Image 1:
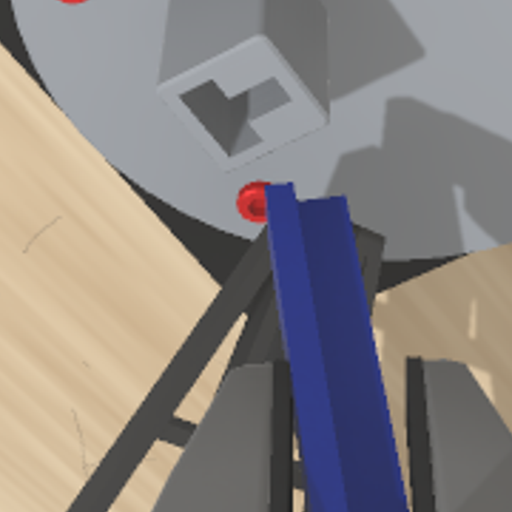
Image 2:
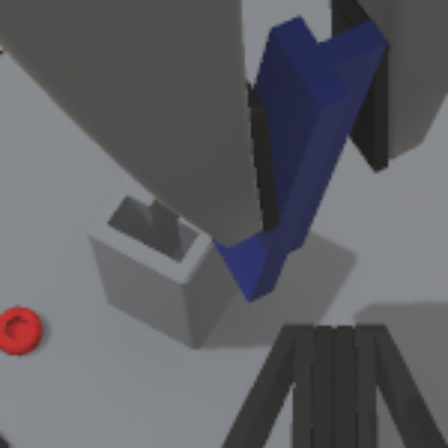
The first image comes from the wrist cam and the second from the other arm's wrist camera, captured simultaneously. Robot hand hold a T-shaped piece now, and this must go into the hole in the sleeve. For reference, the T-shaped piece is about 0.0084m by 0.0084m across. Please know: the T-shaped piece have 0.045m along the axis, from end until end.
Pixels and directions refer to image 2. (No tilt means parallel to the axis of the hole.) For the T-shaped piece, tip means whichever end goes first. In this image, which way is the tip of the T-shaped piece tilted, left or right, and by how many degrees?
Left, 9.4 degrees
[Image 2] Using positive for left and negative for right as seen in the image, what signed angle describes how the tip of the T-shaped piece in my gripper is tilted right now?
9.4°
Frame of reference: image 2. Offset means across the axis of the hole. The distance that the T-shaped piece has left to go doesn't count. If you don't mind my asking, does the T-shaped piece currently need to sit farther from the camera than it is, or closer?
farther
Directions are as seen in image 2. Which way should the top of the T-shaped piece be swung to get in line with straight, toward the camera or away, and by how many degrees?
Away from the camera, 4.1°
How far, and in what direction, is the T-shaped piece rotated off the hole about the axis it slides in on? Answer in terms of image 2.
29.8 degrees clockwise
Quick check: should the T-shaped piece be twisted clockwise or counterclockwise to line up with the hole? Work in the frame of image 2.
counterclockwise
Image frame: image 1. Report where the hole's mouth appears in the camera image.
(243, 108)
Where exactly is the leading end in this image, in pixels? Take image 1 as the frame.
(306, 207)
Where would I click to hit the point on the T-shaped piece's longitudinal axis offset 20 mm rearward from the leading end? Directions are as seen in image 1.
(334, 369)
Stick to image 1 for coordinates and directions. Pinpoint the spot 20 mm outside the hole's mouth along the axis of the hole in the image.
(235, 246)
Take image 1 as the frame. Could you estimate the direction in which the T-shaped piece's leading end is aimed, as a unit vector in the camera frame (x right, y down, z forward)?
[-0.14, -0.64, 0.76]
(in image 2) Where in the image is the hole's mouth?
(166, 209)
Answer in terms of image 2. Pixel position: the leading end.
(263, 253)
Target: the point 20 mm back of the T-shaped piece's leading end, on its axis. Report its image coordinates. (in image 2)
(291, 176)
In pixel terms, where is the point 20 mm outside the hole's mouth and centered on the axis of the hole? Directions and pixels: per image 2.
(149, 120)
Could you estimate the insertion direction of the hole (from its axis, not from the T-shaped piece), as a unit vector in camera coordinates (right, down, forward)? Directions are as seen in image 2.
[0.00, 0.52, 0.85]
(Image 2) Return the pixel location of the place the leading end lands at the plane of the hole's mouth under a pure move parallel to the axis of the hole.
(264, 263)
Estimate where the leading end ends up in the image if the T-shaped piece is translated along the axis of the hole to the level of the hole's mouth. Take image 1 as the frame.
(306, 190)
